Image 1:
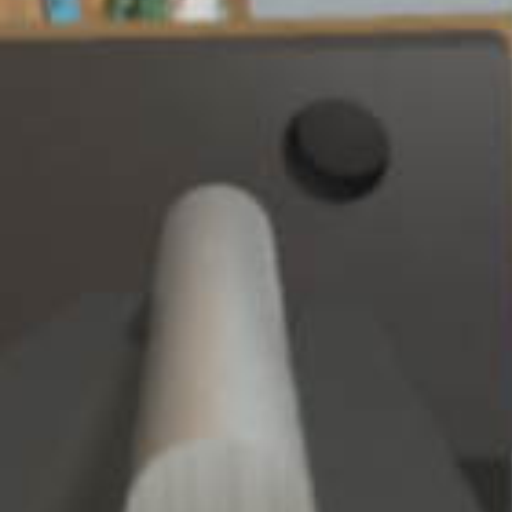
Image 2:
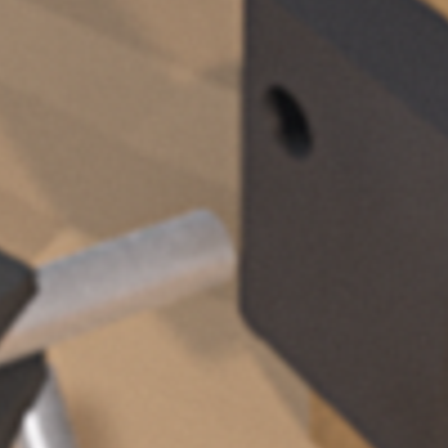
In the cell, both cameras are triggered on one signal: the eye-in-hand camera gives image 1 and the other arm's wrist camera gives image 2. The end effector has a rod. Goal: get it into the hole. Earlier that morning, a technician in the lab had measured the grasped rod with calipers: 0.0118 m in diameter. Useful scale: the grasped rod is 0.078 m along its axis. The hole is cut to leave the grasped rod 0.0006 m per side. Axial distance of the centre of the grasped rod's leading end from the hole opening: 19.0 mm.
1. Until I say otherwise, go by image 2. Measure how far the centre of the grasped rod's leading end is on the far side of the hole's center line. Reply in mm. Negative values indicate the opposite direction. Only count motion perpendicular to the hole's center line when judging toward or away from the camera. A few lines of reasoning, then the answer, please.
Tip at (211, 246), hole at (287, 122)
Gap along the axis ≈ 19.0 mm
Pushed straight in, it lands at (308, 197)
Its miss has a component of 14.3 px further from the camera
Scale that way ≈ 3.02 px/mm
Offset = 14.3 / 3.02 = 4.7 mm
So: 4.7
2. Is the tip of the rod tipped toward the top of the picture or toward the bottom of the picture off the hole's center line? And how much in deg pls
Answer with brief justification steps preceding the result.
Tip at (211, 246)
30 mm back along its center line: (48, 304)
If it were straight, that would be at (47, 328)
The difference has a component of 21.7 px toward the top of the picture
At about 6.76 px/mm, that's 21.7 / 6.76 = 3.2 mm
Its back end leans asin(3.2 / 30) = 6° that way, so its tip points toward the bottom of the picture
So: 6° down
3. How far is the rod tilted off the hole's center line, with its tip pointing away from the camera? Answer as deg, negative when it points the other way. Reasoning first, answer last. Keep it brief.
If it were straight, the rod would be seen about 65° from end-on
It's seen about 58° from end-on
Its back end leans 65 - 58 = 7° nearer to the camera, so its tip points further from the camera
So: 7
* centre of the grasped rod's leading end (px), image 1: (217, 238)
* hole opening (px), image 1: (335, 151)
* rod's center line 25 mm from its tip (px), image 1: (217, 298)
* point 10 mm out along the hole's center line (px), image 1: (327, 167)
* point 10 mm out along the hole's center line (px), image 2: (236, 147)
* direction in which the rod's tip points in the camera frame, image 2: [0.81, -0.24, 0.53]
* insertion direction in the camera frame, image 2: [0.82, -0.37, 0.43]
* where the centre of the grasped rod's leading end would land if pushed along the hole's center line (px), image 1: (242, 201)
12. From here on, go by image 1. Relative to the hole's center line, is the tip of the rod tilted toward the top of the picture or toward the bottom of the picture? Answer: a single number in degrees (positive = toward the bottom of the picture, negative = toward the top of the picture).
0
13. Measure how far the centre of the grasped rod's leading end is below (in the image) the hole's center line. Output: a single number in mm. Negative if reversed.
6.3
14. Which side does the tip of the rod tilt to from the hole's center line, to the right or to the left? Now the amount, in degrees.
9° left
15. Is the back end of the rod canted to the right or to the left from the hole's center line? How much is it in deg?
9° right
